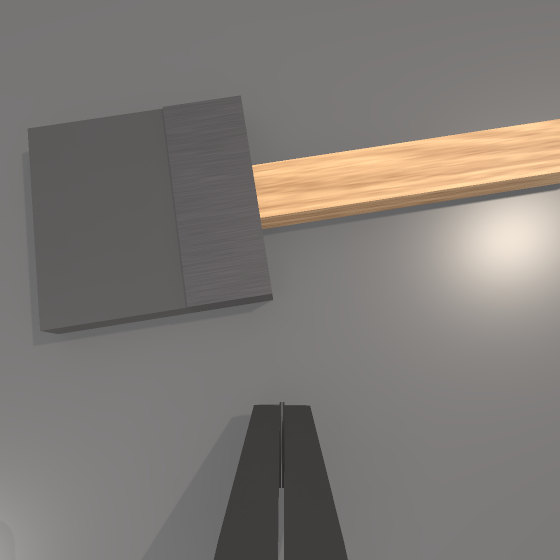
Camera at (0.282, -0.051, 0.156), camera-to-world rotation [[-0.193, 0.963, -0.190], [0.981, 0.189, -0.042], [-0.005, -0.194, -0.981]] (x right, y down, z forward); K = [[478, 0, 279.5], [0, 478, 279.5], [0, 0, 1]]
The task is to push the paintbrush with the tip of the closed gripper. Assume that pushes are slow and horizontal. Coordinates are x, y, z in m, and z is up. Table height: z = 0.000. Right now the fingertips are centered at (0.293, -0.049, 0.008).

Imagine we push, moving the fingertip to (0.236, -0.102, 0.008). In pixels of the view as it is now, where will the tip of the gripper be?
(155, 204)

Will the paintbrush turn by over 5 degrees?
Yes

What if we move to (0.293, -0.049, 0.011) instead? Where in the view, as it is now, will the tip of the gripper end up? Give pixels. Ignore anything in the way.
(281, 416)
